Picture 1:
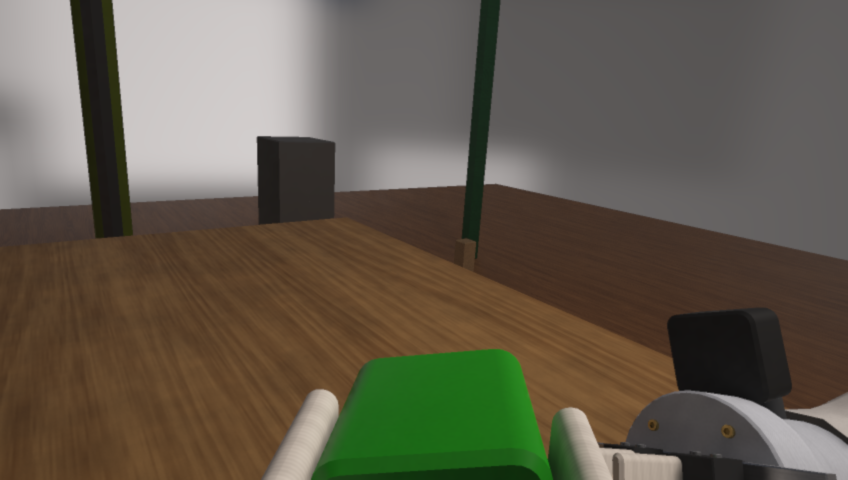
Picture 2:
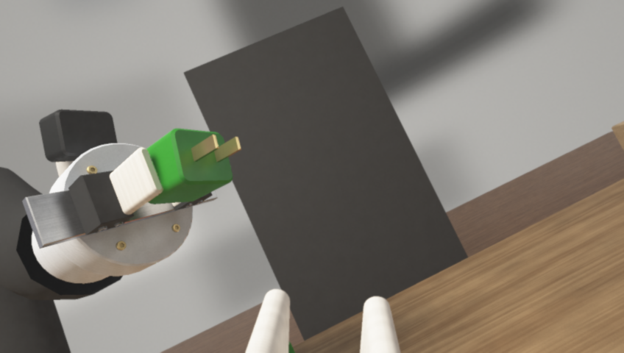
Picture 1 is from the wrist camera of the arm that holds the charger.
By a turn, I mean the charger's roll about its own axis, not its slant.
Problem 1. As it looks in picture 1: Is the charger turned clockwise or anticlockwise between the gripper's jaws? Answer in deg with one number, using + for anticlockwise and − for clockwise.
+9.1

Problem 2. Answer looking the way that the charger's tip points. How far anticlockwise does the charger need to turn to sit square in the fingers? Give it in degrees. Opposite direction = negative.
-9.1

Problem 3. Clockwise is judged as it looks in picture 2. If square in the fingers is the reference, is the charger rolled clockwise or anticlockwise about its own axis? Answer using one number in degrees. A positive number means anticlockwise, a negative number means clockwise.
-9.1

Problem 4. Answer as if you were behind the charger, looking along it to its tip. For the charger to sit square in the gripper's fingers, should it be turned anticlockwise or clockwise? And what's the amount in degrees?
Clockwise, 9.1°
